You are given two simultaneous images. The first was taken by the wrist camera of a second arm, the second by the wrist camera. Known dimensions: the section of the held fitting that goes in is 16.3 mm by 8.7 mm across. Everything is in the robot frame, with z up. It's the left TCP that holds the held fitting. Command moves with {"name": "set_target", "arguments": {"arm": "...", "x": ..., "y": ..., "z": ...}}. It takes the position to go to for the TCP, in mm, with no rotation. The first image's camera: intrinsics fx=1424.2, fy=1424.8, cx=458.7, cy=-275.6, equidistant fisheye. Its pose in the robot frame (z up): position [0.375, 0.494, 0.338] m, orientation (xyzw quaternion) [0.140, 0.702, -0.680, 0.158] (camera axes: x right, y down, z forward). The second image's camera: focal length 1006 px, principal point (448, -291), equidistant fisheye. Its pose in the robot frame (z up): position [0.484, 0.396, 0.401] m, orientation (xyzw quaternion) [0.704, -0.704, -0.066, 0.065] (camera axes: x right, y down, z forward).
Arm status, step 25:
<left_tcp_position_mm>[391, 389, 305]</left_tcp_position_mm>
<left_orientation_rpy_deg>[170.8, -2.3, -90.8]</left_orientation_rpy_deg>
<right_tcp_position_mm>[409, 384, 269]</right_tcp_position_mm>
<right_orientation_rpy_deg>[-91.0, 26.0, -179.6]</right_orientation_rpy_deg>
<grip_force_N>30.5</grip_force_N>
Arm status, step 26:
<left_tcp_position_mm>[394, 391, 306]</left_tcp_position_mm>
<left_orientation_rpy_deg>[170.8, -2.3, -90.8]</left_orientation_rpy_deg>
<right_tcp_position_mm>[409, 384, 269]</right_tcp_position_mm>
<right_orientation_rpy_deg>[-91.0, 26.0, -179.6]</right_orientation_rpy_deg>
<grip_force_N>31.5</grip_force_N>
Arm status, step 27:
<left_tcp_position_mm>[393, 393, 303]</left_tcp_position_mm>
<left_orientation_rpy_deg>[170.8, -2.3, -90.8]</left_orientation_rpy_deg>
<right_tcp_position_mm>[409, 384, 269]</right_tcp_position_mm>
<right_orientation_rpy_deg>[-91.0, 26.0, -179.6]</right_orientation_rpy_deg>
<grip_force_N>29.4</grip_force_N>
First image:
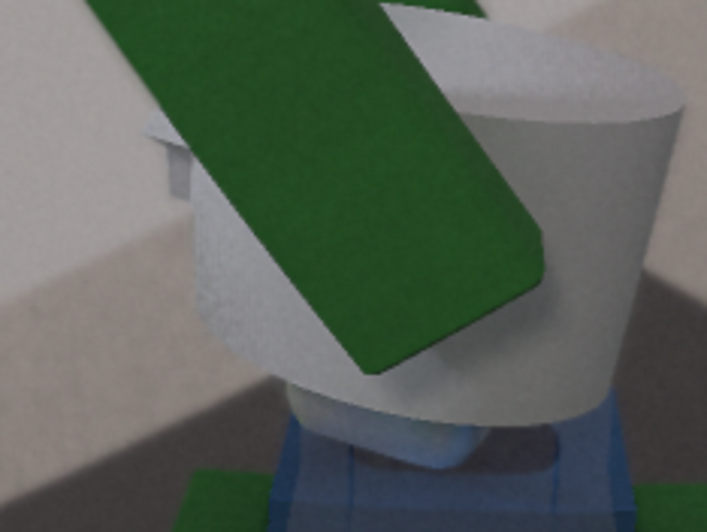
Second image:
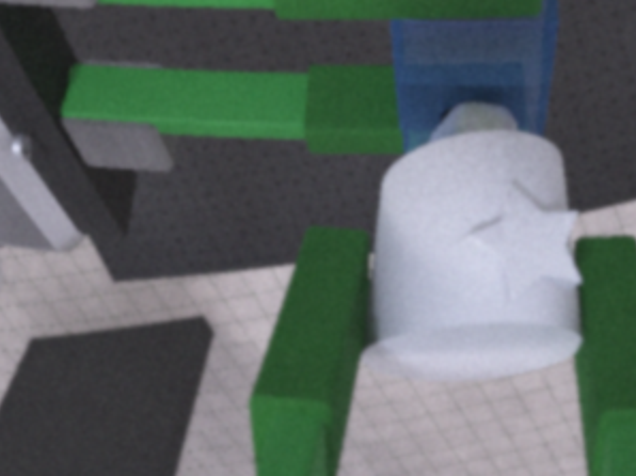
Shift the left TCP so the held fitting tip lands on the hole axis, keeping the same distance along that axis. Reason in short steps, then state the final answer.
Now at [393, 393, 303]
Move by [-5, 0, -2]
x: 393 - 5 = 388
y: 393 + 0 = 393
z: 303 - 2 = 301
Answer: {"name": "set_target", "arguments": {"arm": "left", "x": 388, "y": 393, "z": 301}}
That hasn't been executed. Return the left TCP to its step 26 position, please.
{"name": "set_target", "arguments": {"arm": "left", "x": 394, "y": 391, "z": 306}}
